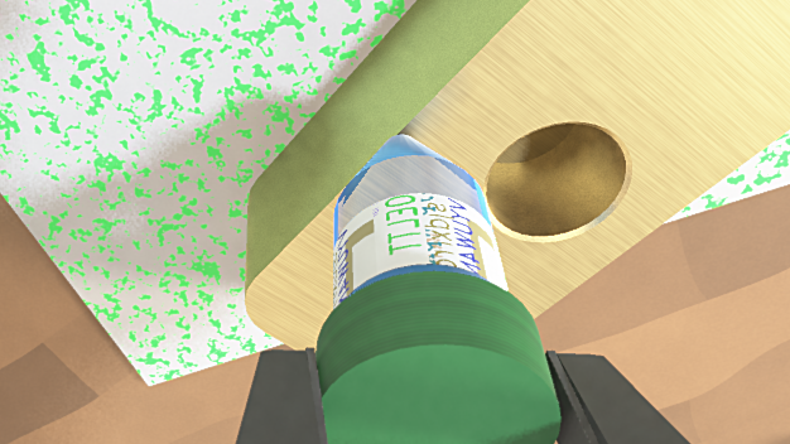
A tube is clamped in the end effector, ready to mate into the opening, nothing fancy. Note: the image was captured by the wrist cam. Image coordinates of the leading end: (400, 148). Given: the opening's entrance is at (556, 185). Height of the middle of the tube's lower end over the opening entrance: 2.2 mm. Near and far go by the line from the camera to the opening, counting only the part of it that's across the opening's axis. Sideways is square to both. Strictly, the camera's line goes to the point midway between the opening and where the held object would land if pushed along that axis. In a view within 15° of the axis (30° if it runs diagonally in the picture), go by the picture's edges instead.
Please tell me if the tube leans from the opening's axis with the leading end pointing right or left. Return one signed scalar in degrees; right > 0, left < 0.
4
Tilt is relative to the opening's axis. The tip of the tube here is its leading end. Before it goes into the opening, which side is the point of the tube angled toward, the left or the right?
It's angled toward the right.
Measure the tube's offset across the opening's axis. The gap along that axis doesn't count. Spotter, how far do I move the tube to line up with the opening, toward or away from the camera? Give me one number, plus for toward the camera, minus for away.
-20 mm
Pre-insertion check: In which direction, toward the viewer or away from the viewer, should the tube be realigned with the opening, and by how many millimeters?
Away from the viewer, 20 mm
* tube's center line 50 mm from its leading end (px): (425, 360)
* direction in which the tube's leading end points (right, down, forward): [0.12, -0.64, 0.76]
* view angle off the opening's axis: 37°
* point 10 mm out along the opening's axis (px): (572, 217)
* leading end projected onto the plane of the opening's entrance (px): (398, 142)
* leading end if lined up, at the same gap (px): (559, 192)
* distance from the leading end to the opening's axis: 30 mm
